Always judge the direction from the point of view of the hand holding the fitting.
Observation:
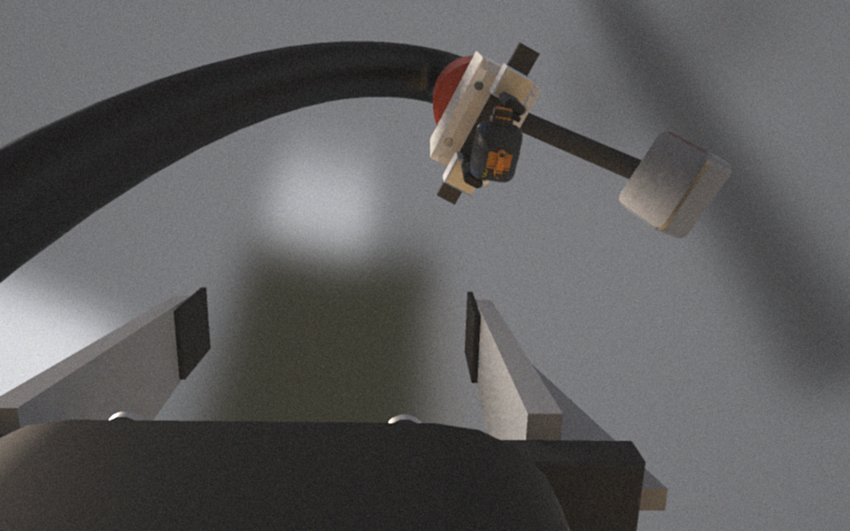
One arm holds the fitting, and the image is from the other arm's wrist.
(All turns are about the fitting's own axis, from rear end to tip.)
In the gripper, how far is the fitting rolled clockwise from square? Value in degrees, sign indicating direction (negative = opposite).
19

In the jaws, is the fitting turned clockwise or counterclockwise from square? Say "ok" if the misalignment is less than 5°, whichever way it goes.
clockwise
